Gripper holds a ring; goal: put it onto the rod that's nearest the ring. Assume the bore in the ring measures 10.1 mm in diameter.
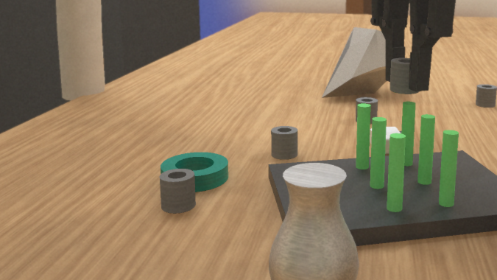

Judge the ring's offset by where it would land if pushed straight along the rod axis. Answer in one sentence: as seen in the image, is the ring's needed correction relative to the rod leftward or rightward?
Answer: Its needed correction is rightward.

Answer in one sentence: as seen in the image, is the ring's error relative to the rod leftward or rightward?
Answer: Its error is leftward.

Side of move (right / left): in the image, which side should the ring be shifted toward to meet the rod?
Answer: Right
